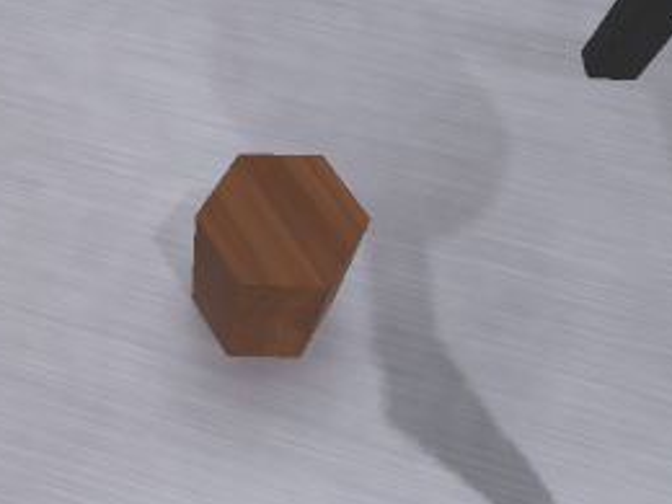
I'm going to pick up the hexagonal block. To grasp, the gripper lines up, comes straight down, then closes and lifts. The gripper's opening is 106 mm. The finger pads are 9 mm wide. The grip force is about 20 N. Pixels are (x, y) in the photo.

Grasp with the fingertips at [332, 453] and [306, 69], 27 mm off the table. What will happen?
It's held firmly, and lifts cleanly.
